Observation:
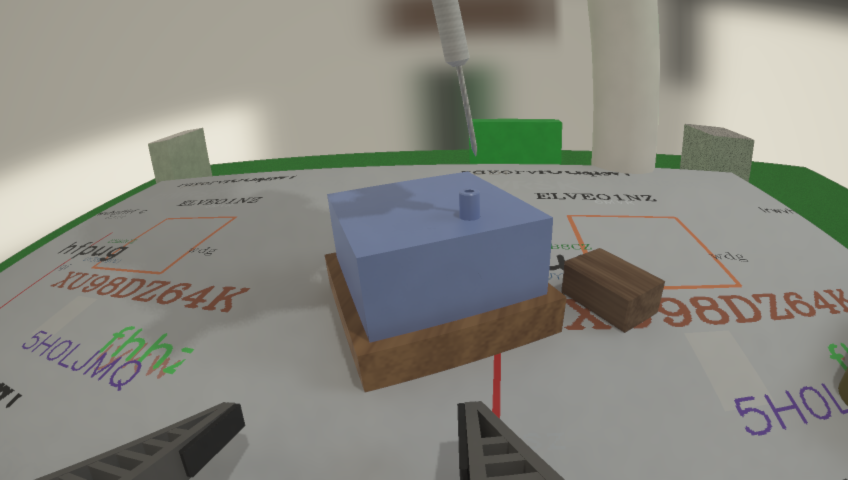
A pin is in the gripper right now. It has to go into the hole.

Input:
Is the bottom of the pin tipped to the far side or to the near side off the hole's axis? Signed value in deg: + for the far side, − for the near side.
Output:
6
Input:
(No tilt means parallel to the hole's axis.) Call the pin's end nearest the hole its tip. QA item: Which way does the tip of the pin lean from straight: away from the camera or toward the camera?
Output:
The tip leans 6° away from the camera.
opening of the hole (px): (469, 191)
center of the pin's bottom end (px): (475, 156)
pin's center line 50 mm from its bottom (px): (446, 7)
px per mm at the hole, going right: 2.9
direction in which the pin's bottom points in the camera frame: [0.21, 0.85, 0.48]
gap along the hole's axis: 12.6 mm
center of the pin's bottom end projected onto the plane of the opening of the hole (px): (476, 191)
